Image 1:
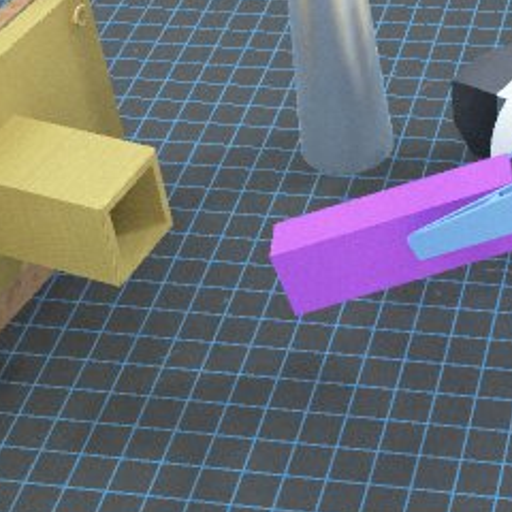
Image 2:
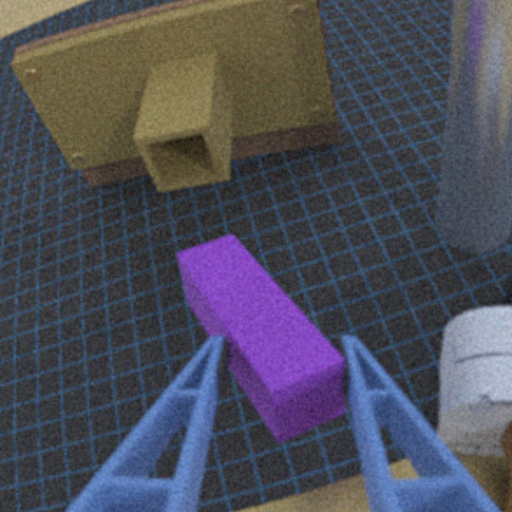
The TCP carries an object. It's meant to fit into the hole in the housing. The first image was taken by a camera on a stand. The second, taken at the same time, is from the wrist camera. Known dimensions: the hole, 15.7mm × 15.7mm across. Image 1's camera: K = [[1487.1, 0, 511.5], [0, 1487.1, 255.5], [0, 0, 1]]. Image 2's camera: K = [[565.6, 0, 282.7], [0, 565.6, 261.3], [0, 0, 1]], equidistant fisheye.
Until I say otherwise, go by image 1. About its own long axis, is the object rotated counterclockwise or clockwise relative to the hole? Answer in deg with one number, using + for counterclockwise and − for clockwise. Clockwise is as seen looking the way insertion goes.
-10.6

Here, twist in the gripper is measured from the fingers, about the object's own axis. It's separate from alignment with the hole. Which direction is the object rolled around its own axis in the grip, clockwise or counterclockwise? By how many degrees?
Counterclockwise, 5.5°

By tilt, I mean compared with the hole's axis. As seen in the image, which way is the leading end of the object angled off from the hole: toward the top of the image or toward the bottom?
bottom

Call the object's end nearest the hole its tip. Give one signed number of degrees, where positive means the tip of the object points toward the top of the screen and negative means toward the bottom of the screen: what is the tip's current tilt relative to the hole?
-30.8

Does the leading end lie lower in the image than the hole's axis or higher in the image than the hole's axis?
Lower

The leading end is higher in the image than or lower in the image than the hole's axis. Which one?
Lower

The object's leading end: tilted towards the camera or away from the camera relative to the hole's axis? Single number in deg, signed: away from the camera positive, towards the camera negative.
-10.4

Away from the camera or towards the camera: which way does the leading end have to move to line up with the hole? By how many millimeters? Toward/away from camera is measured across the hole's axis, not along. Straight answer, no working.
Towards, 12 mm

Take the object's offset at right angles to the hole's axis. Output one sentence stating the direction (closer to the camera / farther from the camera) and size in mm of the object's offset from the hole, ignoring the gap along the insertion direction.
The object is 12 mm farther from the camera.
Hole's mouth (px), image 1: (138, 217)
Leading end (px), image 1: (285, 269)
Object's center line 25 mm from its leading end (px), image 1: (402, 234)
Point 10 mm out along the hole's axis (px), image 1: (181, 228)
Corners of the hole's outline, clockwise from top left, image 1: (152, 164), (166, 223), (125, 271), (109, 211)
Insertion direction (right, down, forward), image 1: [-0.93, -0.22, 0.29]
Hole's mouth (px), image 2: (182, 160)
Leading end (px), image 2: (209, 268)
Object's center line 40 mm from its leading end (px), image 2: (285, 369)
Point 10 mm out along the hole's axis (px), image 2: (179, 187)
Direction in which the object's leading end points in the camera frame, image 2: [-0.46, -0.47, 0.75]
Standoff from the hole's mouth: 29 mm
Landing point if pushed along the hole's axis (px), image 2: (214, 184)
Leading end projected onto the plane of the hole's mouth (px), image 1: (164, 238)

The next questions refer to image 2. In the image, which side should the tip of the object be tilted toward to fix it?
Right

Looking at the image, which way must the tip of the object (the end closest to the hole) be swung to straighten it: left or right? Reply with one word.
right
